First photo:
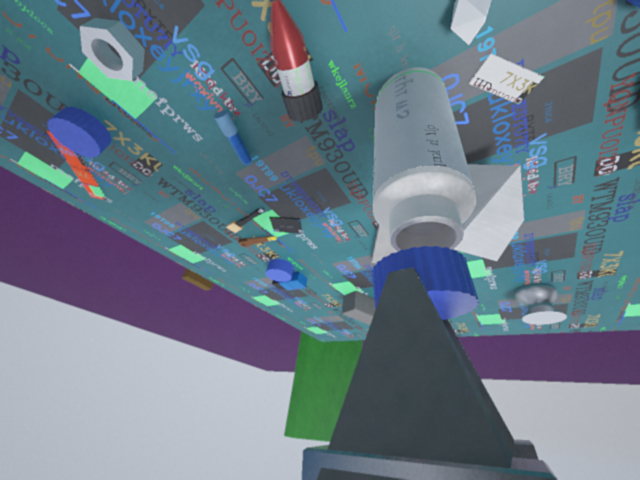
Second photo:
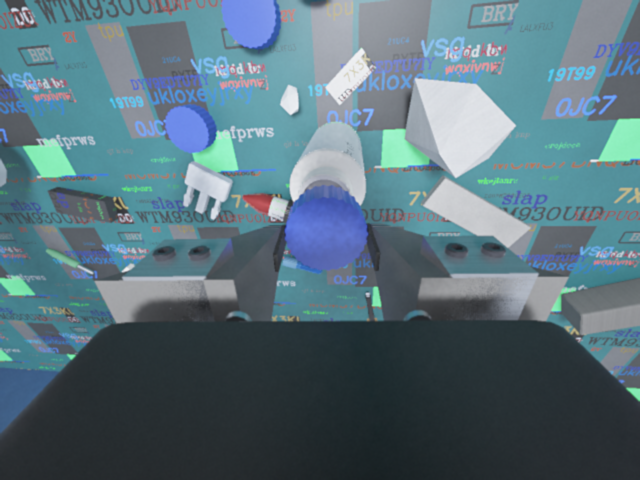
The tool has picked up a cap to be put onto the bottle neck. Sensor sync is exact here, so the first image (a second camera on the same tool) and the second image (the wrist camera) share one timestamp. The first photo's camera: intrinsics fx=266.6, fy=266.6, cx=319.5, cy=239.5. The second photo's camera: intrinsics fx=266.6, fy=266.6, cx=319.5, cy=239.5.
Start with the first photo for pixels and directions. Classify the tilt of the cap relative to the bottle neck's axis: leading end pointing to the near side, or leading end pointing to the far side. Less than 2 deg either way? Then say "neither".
near side
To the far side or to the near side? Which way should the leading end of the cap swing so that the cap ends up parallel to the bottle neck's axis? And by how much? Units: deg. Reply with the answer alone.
far side, 4 deg
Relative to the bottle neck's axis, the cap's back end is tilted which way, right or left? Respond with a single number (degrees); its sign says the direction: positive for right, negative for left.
5
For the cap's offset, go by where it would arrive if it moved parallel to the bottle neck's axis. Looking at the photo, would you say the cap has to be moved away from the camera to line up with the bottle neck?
No
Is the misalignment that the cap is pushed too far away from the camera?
Yes
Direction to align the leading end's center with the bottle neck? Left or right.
right
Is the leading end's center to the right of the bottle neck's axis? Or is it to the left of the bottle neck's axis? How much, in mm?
left, 3.9 mm
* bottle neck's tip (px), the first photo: (425, 239)
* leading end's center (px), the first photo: (417, 269)
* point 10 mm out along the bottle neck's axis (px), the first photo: (427, 261)
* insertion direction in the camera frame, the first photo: [0.13, -0.81, 0.57]
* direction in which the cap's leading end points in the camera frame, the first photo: [0.03, -0.84, 0.54]
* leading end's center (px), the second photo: (325, 220)
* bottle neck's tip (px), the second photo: (324, 201)
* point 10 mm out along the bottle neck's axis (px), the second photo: (322, 210)
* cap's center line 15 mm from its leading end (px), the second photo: (326, 235)
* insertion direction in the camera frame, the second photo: [0.10, -0.54, 0.84]
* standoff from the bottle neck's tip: 11.7 mm
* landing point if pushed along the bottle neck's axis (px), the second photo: (327, 209)
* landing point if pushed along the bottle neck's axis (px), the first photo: (415, 244)
